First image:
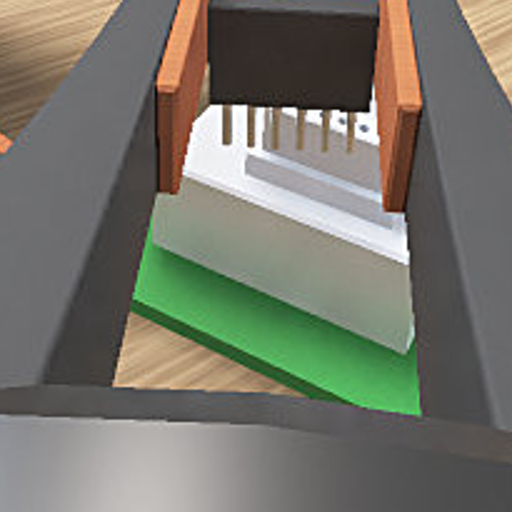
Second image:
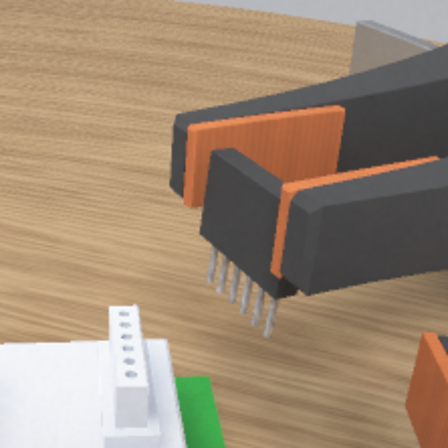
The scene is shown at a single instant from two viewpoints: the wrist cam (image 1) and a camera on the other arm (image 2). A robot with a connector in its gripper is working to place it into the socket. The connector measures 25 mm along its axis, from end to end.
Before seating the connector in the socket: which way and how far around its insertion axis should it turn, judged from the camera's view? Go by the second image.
clockwise 24°
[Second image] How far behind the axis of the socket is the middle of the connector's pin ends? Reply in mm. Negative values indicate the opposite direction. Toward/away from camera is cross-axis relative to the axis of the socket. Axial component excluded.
+3.4
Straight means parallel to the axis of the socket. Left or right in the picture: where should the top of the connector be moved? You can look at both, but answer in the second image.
Left
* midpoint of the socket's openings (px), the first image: (334, 117)
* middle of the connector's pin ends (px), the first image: (287, 147)
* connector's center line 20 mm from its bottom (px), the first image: (292, 31)
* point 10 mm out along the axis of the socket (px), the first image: (340, 65)
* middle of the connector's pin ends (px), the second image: (237, 306)
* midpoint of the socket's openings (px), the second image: (127, 341)
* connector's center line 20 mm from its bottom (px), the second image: (257, 201)
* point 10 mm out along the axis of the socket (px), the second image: (128, 292)
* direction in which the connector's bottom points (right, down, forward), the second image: [-0.09, 0.79, 0.61]
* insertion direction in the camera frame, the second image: [-0.02, 0.79, 0.61]
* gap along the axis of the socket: 6.5 mm
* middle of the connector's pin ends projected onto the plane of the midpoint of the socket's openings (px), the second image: (233, 337)
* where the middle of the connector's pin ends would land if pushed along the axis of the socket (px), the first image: (284, 182)
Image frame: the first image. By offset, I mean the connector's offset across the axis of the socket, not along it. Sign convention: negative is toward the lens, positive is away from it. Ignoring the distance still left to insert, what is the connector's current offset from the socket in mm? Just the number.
-17.5
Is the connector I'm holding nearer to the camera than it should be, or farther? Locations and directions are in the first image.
It's nearer than it should be.
